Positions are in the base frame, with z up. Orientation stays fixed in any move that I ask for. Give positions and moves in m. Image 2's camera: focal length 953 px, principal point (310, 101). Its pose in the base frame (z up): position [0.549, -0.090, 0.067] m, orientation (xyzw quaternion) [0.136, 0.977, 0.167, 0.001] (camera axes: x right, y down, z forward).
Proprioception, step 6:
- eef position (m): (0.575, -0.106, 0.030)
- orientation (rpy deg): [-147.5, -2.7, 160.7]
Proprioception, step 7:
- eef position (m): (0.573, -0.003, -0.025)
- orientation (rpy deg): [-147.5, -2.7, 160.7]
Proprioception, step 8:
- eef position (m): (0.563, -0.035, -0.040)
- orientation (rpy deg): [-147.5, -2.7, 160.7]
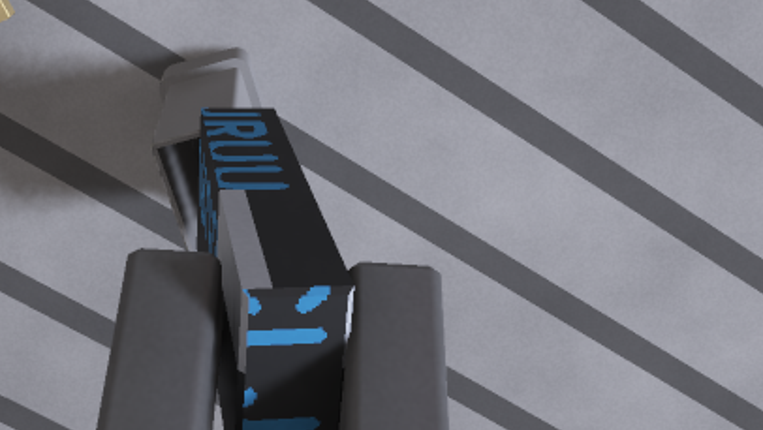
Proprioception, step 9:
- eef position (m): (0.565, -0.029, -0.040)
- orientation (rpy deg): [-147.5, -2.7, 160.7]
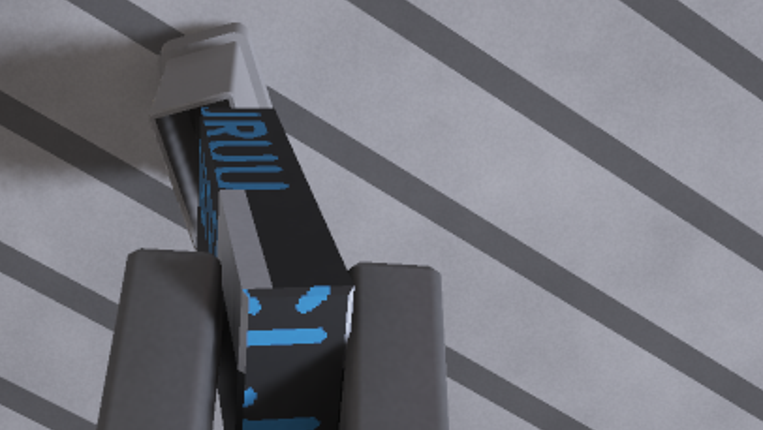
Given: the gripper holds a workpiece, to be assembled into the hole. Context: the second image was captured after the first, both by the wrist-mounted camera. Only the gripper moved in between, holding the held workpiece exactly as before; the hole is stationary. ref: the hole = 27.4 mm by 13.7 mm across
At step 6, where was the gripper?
(0.575, -0.106, 0.030)

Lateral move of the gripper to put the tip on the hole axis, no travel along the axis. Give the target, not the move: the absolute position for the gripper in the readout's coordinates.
(0.570, -0.028, -0.040)

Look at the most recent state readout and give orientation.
[-147.5, -2.7, 160.7]
